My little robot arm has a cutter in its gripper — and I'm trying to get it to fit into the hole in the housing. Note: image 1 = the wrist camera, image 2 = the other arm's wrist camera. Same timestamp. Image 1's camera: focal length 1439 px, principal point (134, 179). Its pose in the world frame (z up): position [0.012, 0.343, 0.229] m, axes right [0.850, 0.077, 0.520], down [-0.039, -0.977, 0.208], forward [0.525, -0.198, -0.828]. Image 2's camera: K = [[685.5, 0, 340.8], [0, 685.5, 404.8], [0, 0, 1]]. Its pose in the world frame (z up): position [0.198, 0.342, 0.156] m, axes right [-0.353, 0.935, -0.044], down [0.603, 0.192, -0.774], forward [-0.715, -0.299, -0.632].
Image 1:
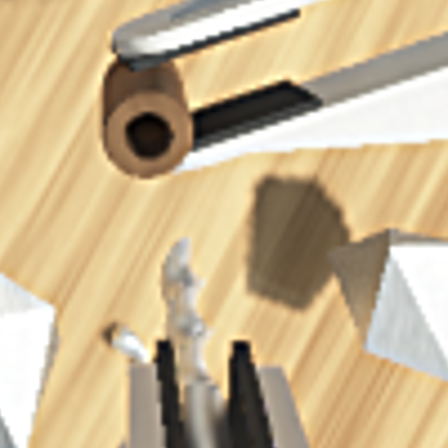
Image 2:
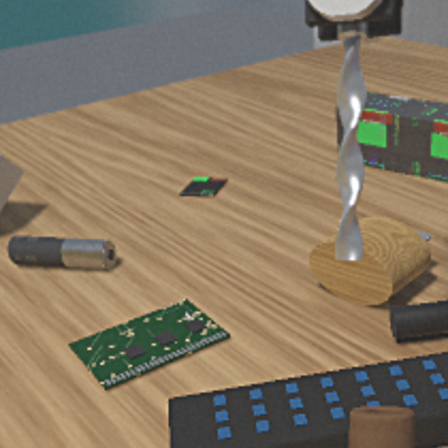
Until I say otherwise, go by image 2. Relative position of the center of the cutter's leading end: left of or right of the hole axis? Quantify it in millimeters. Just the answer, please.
left, 6.3 mm
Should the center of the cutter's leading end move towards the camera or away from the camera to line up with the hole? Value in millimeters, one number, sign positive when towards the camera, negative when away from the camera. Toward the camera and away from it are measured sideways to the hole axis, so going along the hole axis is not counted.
-1.4
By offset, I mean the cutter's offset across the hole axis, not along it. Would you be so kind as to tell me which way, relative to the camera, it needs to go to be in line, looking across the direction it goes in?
Away from the camera
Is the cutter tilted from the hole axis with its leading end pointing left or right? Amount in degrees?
0 degrees
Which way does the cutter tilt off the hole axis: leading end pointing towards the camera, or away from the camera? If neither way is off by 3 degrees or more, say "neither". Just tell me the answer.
neither
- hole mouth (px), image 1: (147, 136)
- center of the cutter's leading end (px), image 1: (179, 256)
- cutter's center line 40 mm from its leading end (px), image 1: (201, 433)
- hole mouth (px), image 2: (382, 410)
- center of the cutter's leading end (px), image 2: (348, 260)
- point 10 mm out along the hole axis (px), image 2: (383, 354)
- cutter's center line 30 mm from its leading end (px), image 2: (352, 72)
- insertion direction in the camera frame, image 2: [-0.01, 0.99, 0.16]
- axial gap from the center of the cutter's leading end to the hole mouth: 25.9 mm
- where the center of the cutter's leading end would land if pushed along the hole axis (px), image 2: (346, 411)
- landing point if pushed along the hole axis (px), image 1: (168, 179)
